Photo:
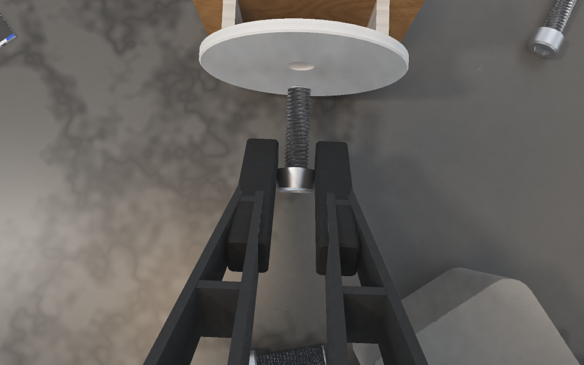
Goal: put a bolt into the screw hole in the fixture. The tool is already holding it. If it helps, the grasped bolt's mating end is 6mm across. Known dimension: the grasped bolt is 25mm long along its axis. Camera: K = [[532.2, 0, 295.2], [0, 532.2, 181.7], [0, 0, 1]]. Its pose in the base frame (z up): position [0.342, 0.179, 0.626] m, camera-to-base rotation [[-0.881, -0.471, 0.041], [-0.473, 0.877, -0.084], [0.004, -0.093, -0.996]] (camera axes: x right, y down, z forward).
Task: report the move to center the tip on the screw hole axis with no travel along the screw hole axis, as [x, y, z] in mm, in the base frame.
[0.0, 0.0, 0.2]
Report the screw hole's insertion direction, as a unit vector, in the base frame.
[0.44, -0.90, 0.00]
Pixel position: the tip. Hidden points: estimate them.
[299, 88]
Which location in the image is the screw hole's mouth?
[300, 66]
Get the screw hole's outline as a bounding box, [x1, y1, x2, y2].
[286, 61, 314, 70]
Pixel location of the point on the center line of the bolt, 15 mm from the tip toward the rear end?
[296, 149]
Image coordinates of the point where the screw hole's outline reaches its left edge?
[286, 65]
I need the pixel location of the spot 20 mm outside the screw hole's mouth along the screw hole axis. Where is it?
[297, 146]
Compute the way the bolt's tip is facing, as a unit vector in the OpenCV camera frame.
[0.04, -0.99, 0.09]
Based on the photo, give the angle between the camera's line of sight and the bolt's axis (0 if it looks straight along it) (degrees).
75 deg
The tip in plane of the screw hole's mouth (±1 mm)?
no
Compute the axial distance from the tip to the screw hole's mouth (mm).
5.7 mm
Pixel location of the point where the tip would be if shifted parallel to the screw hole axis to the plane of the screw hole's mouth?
[300, 66]
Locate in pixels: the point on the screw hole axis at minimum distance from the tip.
[299, 88]
